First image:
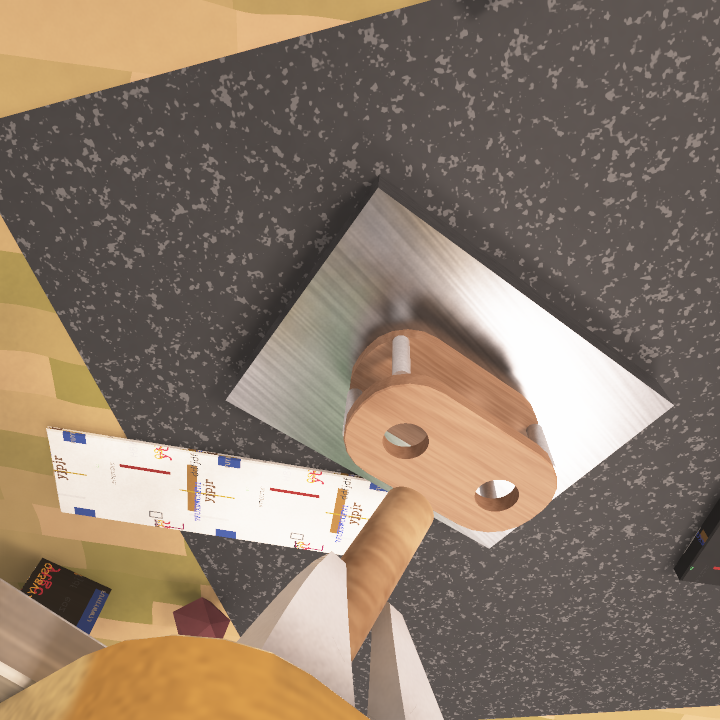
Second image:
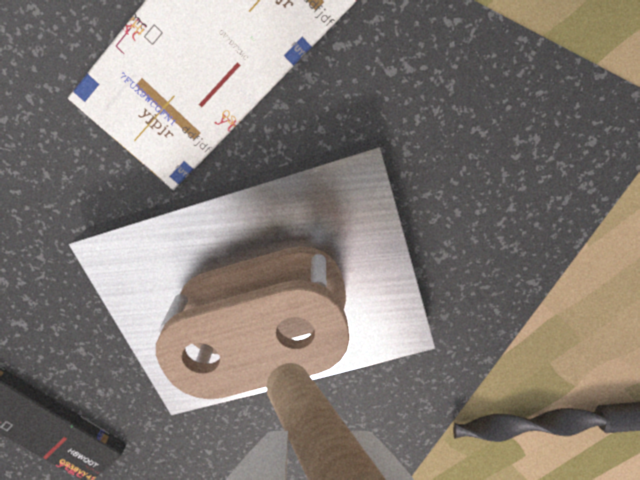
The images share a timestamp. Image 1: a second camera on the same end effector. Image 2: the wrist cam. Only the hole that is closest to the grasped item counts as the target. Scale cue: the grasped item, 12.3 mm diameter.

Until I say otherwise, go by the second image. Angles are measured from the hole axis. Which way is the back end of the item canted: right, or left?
It's canted right.

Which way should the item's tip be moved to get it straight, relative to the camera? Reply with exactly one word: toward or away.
toward

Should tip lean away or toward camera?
toward

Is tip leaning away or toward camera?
away

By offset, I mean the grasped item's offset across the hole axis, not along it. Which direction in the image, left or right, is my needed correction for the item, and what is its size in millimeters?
Right, 0.9 mm

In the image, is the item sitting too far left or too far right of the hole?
Left
